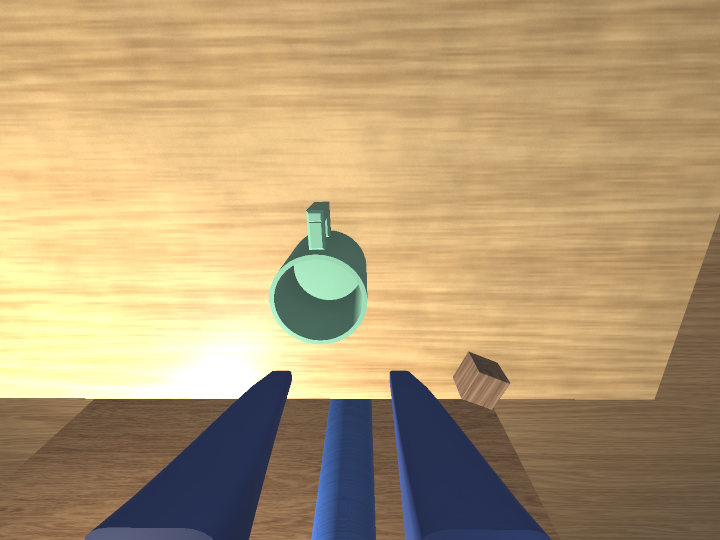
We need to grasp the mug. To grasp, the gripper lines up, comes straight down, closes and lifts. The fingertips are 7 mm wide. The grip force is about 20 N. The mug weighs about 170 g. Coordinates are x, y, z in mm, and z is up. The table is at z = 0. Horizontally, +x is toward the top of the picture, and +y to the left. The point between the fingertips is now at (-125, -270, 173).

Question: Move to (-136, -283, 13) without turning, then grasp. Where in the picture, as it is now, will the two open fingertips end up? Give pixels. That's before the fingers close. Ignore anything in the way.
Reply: (343, 272) and (389, 272)

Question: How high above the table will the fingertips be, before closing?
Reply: 13 mm

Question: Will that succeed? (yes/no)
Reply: yes

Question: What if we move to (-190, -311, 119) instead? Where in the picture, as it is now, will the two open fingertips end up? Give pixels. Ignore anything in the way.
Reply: (380, 408) and (444, 408)

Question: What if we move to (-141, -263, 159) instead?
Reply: (284, 386) and (370, 386)

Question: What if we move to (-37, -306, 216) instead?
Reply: (392, 154) and (588, 153)

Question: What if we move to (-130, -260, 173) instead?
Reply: (268, 386) and (365, 386)
